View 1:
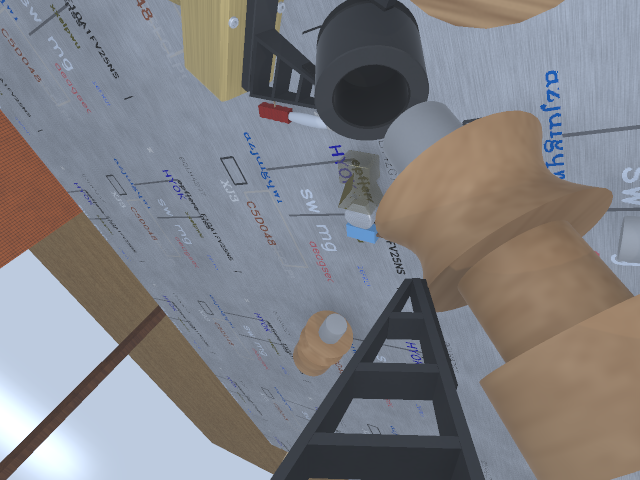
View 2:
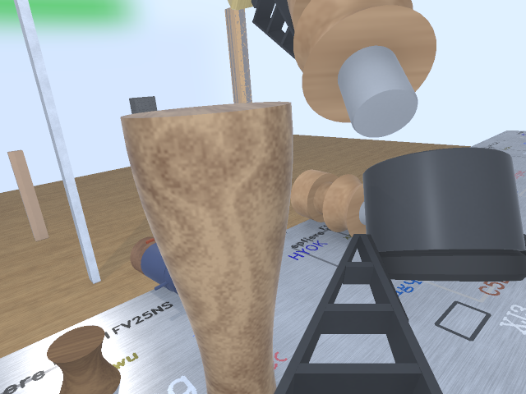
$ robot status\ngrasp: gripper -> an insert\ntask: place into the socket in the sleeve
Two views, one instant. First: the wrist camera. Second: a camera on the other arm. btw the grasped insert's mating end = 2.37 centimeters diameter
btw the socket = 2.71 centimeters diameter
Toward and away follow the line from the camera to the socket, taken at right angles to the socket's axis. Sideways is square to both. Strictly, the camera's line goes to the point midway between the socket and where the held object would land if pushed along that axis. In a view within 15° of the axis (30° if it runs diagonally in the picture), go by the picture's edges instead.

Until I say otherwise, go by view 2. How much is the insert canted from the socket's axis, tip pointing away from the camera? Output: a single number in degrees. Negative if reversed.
-20

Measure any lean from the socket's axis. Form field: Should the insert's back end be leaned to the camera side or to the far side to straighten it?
The back end should be leaned 20° to the camera side.

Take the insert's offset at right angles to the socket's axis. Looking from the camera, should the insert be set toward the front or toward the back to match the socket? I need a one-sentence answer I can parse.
It should be set toward the front.

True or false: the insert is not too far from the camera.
False
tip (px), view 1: (414, 131)
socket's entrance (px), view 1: (370, 99)
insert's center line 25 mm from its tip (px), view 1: (457, 187)
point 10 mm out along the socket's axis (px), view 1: (372, 117)
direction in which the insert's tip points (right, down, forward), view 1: [-0.38, -0.79, 0.49]
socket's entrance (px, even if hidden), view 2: (430, 169)
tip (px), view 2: (384, 115)
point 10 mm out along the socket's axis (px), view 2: (427, 139)
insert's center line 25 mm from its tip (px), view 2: (367, 73)
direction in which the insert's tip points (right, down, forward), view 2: [0.08, 0.82, -0.56]
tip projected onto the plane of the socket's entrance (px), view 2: (389, 178)
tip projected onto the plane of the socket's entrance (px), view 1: (408, 84)

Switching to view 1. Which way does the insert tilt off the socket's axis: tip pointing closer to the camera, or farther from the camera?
closer

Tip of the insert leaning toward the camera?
Yes
